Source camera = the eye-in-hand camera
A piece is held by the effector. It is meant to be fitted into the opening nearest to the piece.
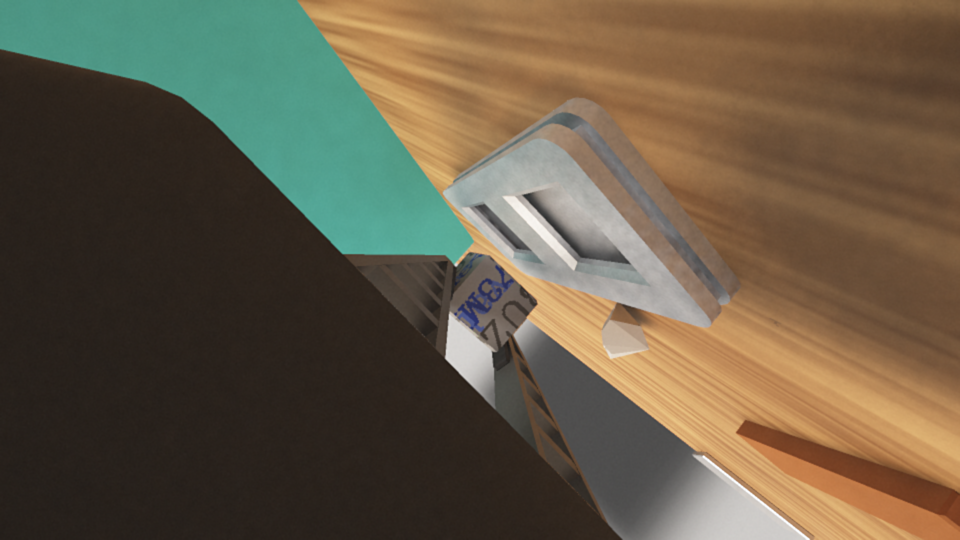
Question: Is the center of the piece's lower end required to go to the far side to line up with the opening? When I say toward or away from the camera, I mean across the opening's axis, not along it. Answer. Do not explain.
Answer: No
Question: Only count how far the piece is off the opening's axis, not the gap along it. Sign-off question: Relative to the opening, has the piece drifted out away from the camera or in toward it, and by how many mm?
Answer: Out away from the camera, 2.6 mm
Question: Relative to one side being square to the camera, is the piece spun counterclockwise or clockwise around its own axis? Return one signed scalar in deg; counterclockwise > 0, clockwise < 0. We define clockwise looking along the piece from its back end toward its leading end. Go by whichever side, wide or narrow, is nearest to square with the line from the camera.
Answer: -18
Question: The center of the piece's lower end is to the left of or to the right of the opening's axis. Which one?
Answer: Right
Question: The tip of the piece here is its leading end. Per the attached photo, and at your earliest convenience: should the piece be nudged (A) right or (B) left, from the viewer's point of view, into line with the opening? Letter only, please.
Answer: B
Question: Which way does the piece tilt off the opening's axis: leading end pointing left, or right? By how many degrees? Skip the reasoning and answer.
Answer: 0°
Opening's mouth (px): (500,233)
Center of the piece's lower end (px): (502,274)
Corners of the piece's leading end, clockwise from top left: (472,252), (489,255), (536,299), (513,290)
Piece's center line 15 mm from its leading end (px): (474,306)
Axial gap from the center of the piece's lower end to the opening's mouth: 9.8 mm
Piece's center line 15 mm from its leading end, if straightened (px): (474,306)
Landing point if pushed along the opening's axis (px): (520,253)
